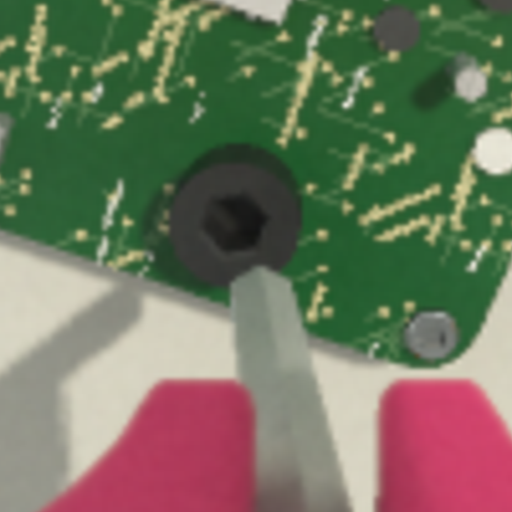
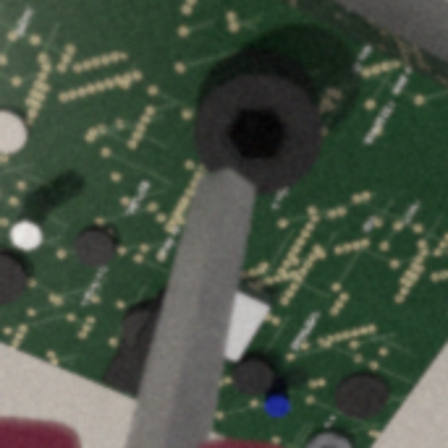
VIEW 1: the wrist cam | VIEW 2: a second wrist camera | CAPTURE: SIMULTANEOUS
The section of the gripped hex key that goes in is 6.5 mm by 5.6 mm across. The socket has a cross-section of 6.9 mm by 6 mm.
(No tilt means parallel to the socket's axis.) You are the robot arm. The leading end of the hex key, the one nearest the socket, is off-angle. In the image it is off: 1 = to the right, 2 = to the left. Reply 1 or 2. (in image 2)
1

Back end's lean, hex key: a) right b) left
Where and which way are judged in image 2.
b

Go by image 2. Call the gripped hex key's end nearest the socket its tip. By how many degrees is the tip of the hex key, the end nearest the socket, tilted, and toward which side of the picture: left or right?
6° to the right

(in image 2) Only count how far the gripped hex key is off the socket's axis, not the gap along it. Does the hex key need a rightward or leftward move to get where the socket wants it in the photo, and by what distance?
Rightward, 3.3 mm

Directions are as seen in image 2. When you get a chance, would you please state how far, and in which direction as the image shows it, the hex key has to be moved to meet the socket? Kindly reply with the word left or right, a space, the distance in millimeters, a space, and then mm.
right 3.3 mm

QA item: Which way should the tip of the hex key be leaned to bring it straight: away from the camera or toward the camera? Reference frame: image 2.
The tip should be leaned 5° away from the camera.

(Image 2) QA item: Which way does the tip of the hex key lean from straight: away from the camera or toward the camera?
The tip leans 5° toward the camera.

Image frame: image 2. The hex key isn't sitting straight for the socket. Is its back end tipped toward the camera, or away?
Away

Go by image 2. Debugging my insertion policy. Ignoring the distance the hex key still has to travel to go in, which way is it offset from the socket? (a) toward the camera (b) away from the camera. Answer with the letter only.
a

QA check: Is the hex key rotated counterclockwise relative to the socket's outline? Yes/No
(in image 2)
Yes

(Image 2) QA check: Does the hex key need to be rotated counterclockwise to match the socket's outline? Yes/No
No

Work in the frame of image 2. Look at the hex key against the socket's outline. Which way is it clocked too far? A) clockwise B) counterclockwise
B
